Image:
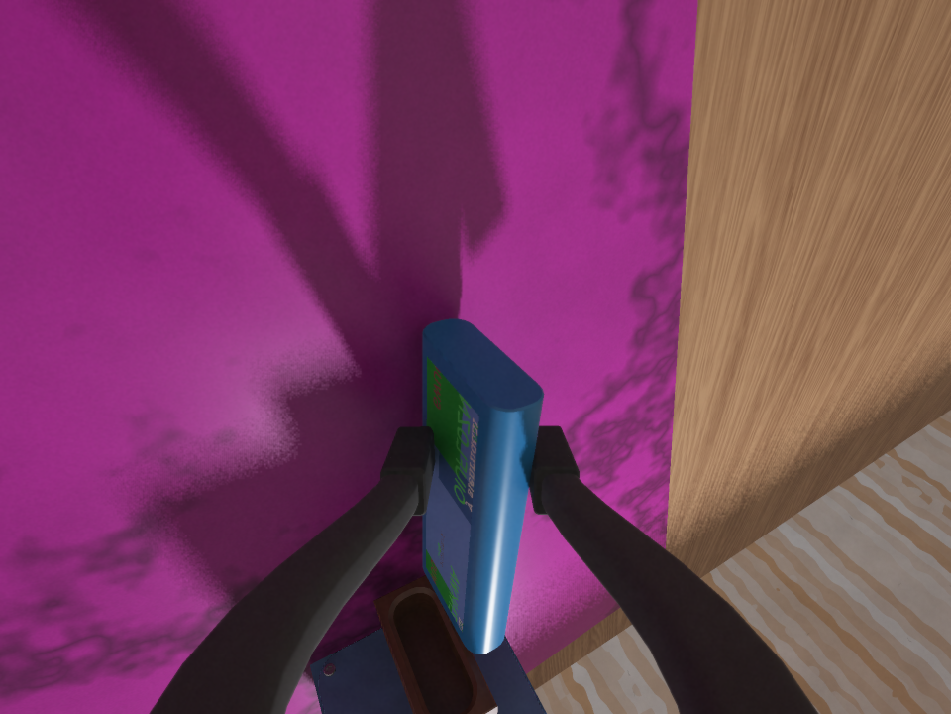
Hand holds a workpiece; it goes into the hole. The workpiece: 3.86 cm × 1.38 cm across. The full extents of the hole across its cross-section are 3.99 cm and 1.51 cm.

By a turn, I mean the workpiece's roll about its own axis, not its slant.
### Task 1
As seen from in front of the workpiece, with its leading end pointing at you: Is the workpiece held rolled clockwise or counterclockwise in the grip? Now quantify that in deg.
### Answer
30 degrees clockwise
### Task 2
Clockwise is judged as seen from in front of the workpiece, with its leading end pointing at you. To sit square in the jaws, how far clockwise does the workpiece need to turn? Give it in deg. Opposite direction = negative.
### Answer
-30
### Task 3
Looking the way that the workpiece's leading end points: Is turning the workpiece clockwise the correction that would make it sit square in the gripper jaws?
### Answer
Yes
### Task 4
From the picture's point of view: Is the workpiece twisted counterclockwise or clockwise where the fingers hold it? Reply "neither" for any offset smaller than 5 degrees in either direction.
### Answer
Counterclockwise
